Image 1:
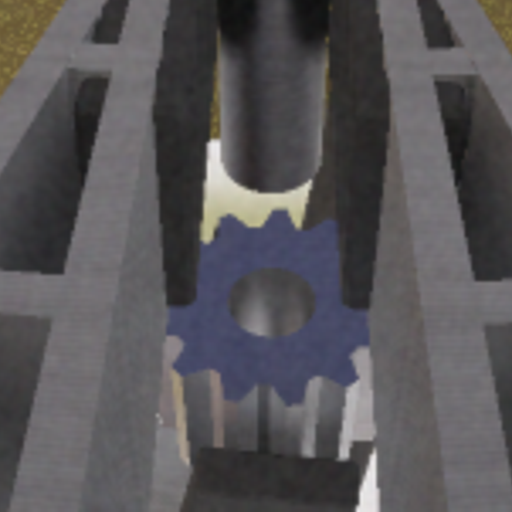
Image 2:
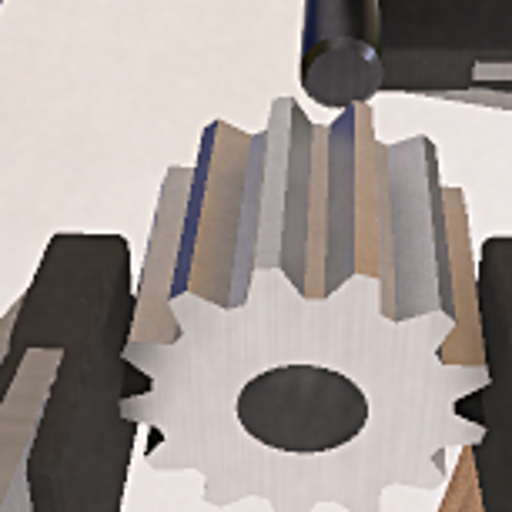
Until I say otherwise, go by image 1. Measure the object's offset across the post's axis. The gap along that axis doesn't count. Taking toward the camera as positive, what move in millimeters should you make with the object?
2.7 mm

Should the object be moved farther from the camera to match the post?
No
